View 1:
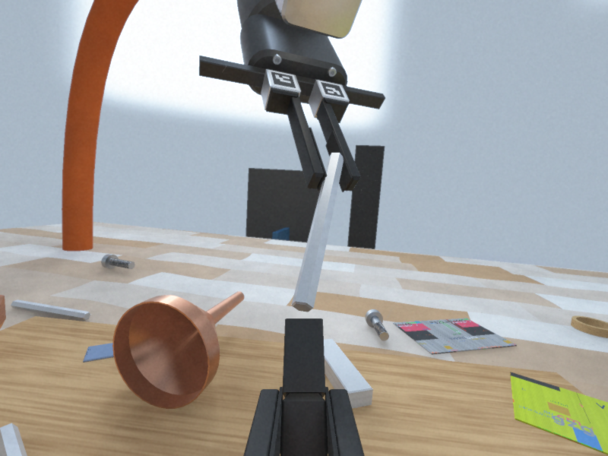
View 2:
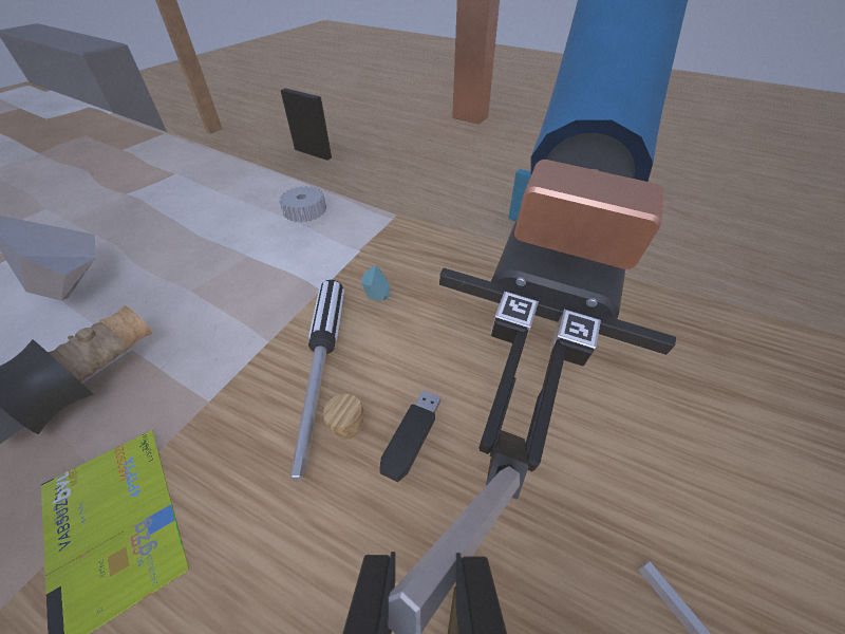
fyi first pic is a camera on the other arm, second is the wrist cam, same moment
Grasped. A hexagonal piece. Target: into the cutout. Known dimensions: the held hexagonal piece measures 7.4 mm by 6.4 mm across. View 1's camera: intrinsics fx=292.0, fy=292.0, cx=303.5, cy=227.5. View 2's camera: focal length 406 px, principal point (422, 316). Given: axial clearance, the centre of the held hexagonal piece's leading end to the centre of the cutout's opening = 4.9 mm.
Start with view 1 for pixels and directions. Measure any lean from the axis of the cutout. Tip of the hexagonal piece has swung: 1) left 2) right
1

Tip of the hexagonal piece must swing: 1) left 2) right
2

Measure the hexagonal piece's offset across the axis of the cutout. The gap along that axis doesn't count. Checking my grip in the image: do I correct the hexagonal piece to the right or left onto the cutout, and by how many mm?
Right, 1 mm

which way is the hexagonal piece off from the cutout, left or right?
left

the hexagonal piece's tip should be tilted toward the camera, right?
no

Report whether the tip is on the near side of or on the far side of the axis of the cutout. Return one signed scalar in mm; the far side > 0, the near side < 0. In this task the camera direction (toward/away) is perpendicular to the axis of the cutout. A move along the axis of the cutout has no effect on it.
-2

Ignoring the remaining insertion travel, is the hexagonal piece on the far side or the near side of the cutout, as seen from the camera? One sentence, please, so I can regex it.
It is on the near side.

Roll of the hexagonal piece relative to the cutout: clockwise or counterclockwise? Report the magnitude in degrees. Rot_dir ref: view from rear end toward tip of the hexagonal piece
counterclockwise, 20.5 deg
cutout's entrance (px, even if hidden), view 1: (304, 324)
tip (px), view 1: (301, 307)
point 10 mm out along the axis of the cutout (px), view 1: (304, 294)
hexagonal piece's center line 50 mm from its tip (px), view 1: (327, 197)
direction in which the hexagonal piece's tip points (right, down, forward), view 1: [-0.21, 0.77, -0.60]
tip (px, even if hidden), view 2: (510, 477)
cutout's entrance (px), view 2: (506, 476)
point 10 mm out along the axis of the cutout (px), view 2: (506, 486)
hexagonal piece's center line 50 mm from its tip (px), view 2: (458, 544)
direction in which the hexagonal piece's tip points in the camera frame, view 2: [0.42, 0.07, 0.91]
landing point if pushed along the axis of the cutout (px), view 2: (510, 472)
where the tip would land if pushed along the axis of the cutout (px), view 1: (301, 323)

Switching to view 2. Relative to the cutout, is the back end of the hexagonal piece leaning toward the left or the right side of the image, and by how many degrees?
Toward the left side, 12.3 degrees
